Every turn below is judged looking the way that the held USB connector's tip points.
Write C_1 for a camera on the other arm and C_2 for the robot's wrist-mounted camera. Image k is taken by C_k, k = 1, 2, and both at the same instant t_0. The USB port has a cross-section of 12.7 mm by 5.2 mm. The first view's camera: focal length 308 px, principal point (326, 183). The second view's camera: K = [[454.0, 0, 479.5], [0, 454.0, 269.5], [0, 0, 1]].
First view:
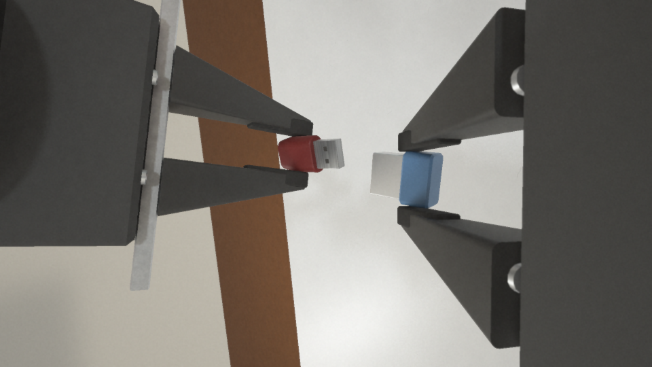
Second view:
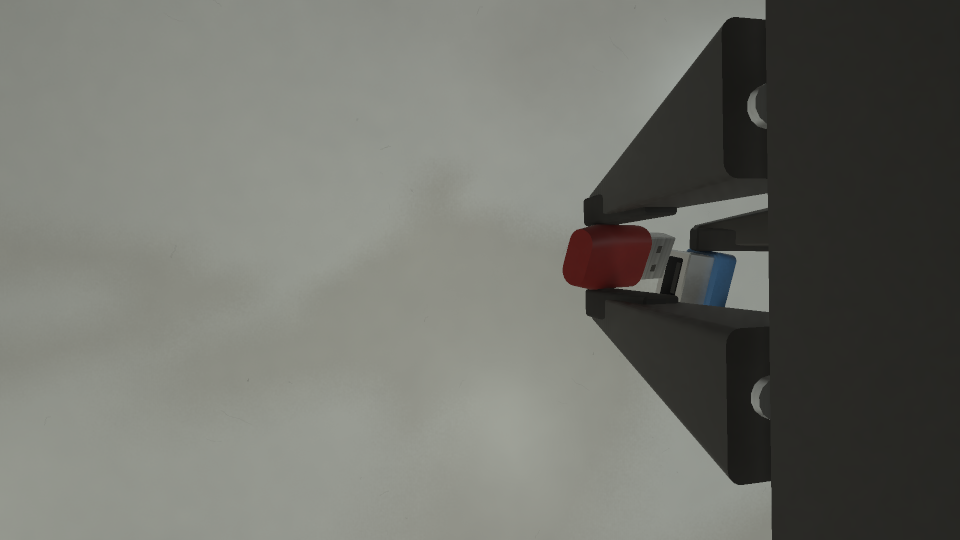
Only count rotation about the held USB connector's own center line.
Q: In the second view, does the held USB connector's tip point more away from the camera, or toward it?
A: away

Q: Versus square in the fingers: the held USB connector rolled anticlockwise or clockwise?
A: clockwise
